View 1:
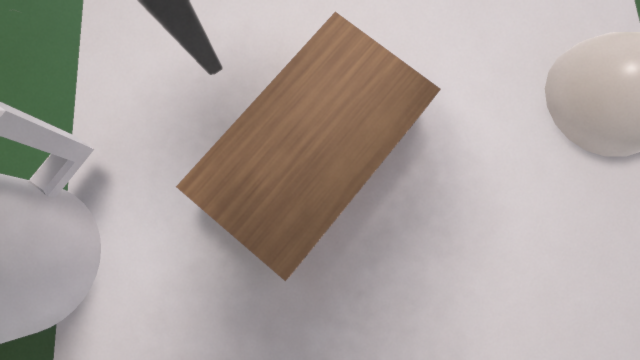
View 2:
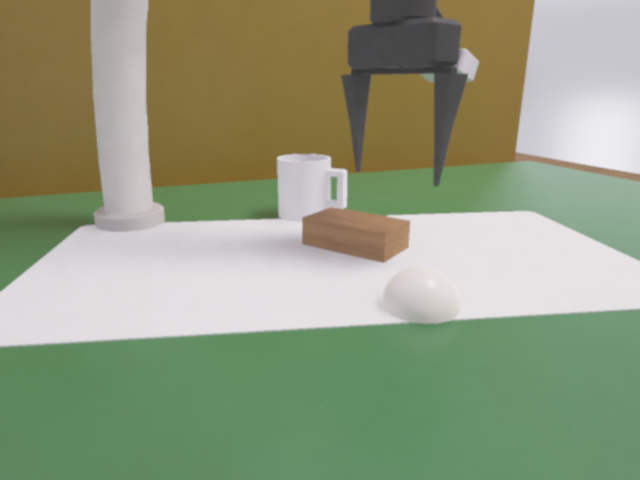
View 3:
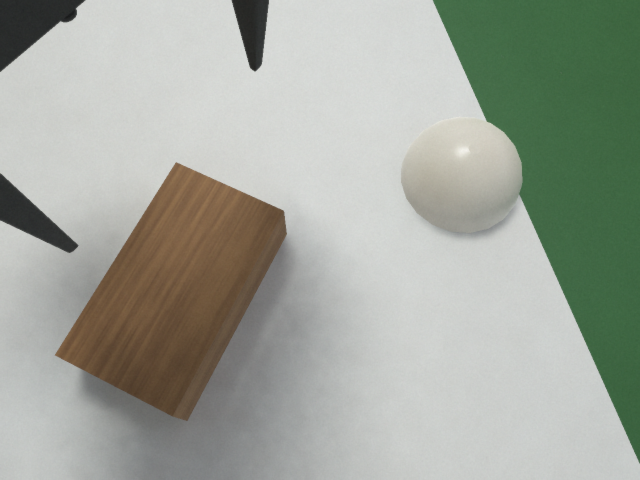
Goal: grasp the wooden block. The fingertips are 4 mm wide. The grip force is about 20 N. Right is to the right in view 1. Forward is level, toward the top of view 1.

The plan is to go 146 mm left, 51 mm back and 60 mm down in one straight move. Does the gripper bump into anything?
Yes
